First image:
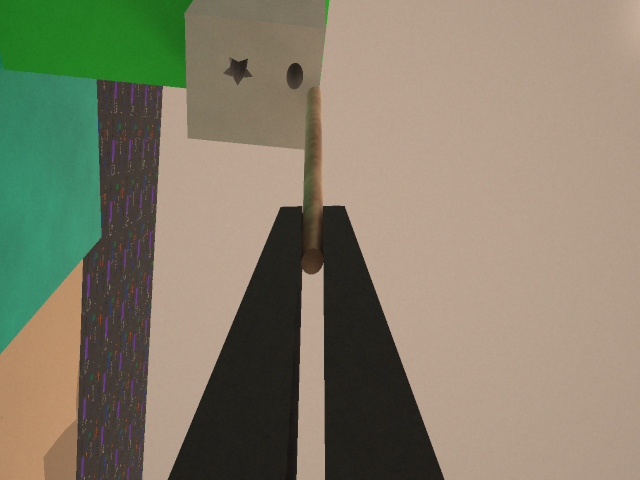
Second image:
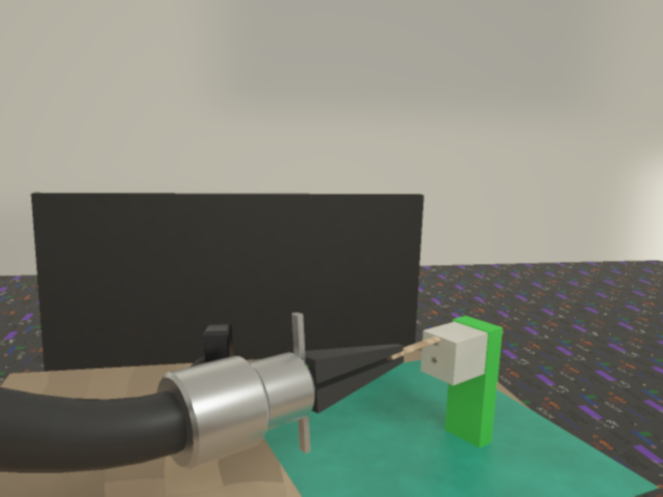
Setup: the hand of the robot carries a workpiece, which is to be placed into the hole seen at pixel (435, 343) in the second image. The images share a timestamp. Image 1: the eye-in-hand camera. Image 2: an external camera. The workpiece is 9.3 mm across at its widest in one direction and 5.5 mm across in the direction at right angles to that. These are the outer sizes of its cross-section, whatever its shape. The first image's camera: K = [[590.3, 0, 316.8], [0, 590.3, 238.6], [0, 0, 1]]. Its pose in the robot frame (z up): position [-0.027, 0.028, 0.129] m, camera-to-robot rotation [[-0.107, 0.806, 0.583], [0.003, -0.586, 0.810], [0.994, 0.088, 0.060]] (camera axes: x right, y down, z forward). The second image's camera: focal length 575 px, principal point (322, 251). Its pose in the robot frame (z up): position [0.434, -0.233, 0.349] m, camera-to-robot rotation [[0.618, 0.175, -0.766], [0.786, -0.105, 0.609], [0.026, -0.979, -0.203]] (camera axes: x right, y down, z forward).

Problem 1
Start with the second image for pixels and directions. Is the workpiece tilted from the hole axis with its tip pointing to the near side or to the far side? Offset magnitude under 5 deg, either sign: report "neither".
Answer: Far side
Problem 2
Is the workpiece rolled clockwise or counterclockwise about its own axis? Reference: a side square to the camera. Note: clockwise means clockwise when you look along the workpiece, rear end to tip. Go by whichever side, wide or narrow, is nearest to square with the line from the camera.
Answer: Clockwise
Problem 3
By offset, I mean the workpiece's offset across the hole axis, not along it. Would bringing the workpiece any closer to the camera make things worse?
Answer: Yes
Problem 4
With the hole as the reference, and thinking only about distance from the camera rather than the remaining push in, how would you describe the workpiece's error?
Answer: Closer to the camera than the target
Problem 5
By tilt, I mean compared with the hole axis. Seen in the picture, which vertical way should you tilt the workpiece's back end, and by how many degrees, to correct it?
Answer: Up, 3°
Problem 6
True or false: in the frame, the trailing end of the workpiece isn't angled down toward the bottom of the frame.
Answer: False
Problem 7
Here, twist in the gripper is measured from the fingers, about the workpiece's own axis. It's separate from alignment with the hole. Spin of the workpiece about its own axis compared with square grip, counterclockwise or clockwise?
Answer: Clockwise
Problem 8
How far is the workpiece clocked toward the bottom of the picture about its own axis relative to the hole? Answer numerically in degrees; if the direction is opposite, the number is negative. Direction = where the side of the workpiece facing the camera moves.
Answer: 1
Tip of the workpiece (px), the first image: (313, 98)
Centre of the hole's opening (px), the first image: (294, 76)
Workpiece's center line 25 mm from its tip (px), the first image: (313, 137)
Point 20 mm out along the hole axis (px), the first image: (292, 98)
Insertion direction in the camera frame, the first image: [0.00, -0.59, 0.81]
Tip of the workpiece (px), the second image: (437, 338)
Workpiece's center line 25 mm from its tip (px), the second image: (423, 344)
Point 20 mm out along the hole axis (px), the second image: (422, 346)
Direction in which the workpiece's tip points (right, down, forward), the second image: [0.71, -0.11, 0.70]
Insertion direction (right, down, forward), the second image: [0.79, -0.11, 0.61]
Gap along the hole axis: 4 mm
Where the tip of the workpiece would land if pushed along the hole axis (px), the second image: (439, 338)
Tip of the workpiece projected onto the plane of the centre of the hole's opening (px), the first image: (313, 93)
